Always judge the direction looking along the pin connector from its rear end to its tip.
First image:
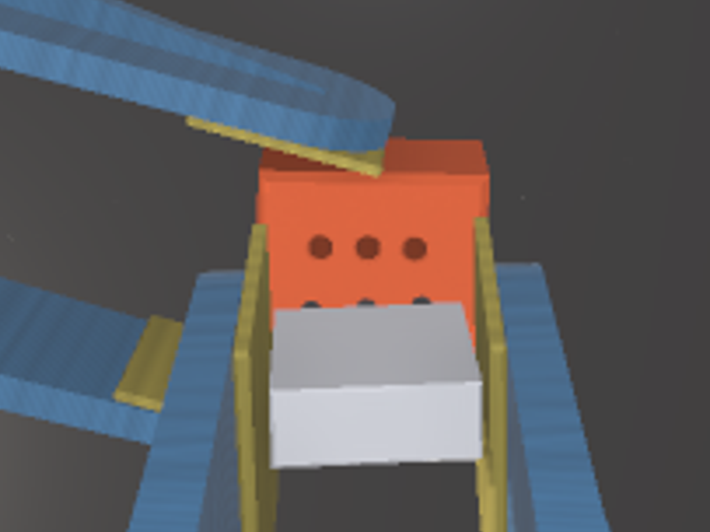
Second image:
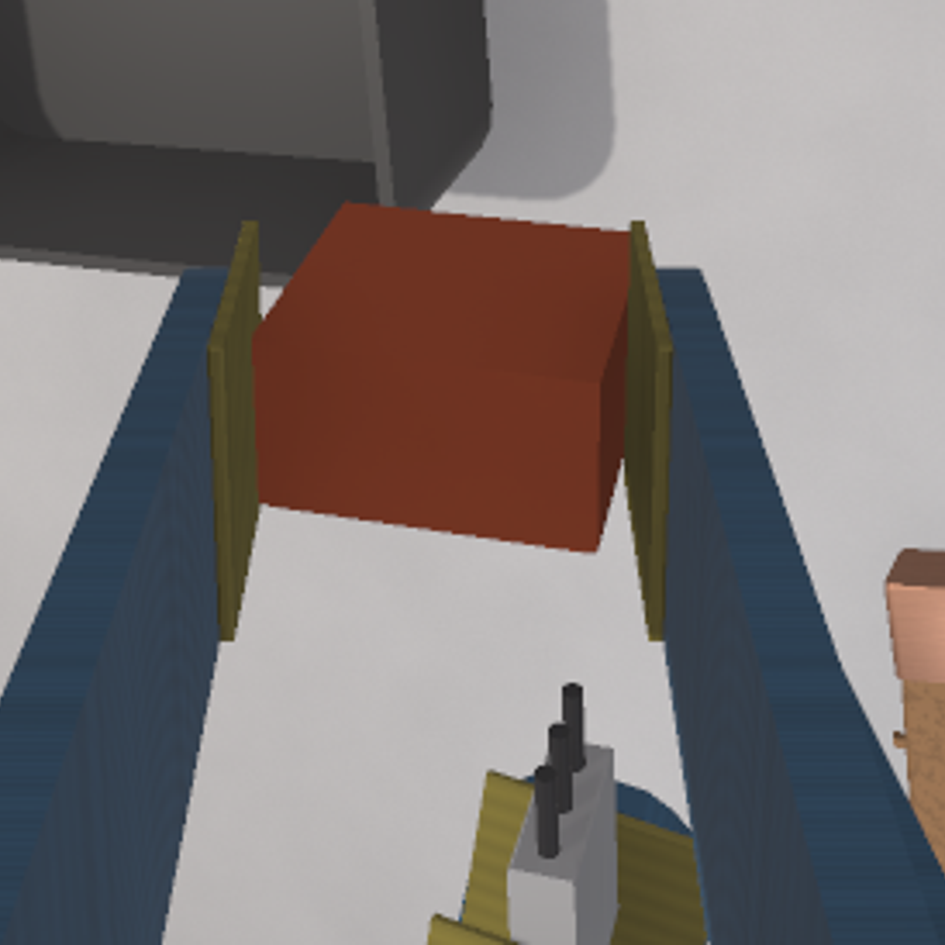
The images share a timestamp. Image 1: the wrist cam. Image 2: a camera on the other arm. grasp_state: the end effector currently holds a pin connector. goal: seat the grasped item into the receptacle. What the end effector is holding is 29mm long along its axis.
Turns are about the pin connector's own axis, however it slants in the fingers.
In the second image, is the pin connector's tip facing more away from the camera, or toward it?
Toward
